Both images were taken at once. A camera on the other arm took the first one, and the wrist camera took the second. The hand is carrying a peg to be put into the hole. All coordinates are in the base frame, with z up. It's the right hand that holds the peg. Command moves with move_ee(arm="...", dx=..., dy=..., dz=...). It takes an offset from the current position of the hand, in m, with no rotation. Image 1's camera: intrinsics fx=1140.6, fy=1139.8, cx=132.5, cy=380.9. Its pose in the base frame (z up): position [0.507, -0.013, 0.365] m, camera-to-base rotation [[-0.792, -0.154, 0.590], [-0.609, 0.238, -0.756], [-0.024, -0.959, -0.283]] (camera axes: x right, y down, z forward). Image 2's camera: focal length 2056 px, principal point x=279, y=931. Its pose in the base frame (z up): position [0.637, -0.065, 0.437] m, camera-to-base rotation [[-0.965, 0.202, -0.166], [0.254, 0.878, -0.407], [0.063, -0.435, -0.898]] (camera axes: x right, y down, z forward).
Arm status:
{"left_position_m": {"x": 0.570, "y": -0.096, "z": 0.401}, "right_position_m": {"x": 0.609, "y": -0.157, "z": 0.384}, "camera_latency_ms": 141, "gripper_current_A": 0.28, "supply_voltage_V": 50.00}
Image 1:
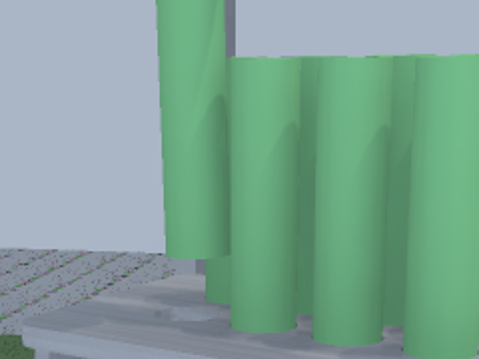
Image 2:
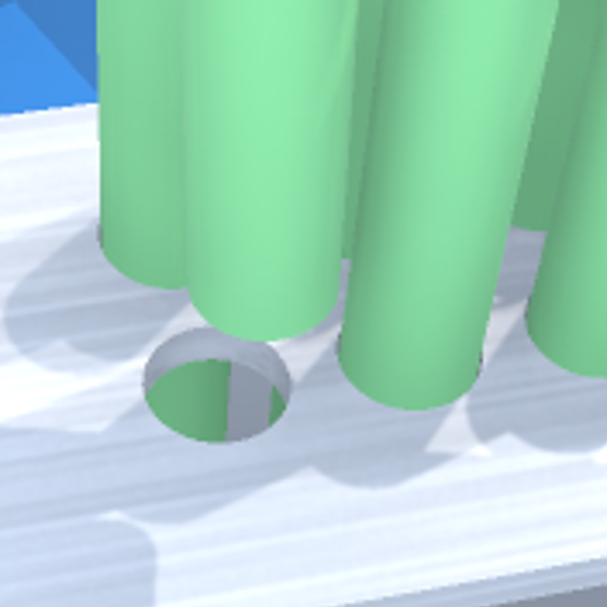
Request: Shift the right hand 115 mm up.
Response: move_ee(arm="right", dx=0.000, dy=0.000, dz=0.115)
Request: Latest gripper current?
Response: 0.28 A
